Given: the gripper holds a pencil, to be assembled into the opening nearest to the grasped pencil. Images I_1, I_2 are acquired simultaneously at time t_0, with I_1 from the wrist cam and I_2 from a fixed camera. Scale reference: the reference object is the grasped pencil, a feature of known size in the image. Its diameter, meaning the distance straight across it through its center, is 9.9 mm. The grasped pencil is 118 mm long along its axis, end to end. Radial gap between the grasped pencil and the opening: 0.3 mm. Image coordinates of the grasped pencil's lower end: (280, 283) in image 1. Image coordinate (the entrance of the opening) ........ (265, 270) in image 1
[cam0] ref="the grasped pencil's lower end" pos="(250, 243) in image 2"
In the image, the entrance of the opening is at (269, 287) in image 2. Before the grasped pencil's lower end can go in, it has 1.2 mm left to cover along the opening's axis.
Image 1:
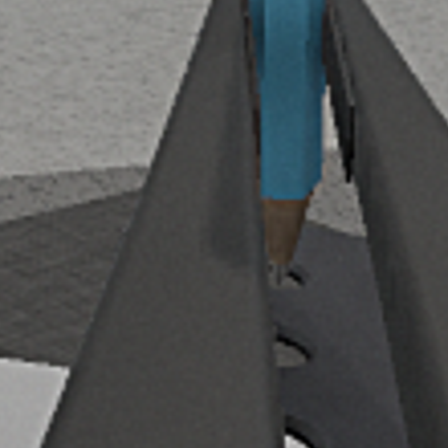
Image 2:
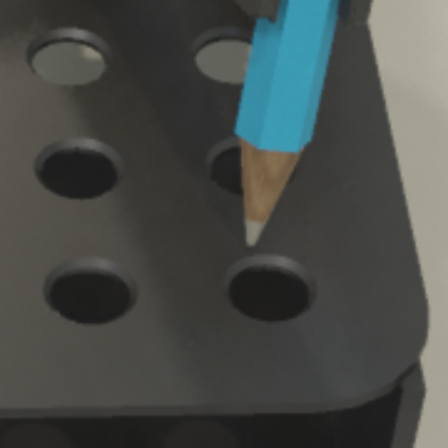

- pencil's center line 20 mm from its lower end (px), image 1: (283, 147)
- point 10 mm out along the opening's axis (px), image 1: (275, 197)
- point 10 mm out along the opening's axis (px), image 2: (277, 232)
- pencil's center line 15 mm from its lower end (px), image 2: (272, 140)
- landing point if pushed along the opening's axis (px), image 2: (250, 250)
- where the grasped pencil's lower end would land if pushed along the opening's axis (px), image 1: (279, 292)
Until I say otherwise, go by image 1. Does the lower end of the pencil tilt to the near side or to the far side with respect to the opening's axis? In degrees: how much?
17 degrees to the far side
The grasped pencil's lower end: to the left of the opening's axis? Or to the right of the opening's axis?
right
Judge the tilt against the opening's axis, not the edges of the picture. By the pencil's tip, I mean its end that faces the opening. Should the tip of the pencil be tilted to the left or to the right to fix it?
The tip should be tilted to the left.
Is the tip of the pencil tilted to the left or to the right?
The tip is tilted to the right.
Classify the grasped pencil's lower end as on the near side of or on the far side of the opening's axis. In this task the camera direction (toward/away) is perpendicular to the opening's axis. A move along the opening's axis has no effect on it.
near side
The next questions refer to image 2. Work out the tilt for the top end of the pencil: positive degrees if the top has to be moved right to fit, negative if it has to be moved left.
-4°
